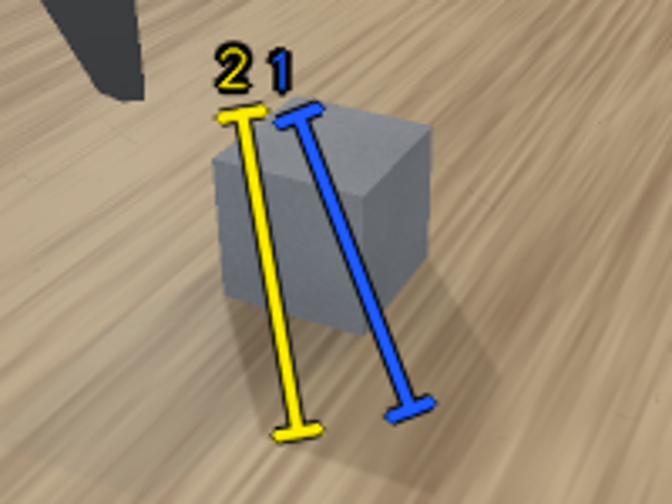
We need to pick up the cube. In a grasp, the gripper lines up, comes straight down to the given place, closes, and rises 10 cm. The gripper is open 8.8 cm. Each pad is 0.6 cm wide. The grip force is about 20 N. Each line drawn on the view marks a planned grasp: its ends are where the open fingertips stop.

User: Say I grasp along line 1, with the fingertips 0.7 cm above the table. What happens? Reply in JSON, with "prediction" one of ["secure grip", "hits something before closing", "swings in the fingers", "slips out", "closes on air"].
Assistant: {"prediction": "secure grip"}
